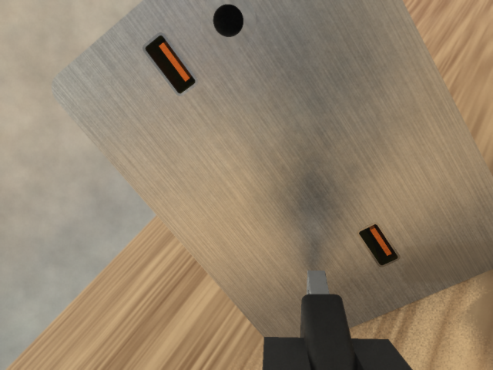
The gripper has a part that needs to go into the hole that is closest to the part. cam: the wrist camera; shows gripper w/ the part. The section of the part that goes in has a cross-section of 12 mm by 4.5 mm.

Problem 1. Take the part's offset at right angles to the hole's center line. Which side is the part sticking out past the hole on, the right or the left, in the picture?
left

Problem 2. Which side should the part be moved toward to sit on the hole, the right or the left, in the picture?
right

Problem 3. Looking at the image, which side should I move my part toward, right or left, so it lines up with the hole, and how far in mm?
Right, 18.3 mm

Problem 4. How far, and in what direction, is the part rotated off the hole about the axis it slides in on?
34 degrees clockwise

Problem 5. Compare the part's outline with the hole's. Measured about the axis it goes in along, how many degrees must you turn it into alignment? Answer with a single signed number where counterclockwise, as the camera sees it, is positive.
+34 degrees

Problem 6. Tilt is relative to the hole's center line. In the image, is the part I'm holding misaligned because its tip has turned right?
No

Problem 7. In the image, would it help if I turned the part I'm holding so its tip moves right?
Yes

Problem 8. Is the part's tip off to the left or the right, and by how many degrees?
The left, 3°

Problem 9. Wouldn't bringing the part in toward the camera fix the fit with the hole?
Yes

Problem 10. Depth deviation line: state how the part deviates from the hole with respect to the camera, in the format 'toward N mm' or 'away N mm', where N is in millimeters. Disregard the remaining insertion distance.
away 4.8 mm

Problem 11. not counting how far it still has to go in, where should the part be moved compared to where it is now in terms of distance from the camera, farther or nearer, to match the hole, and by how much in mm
nearer, 4.8 mm
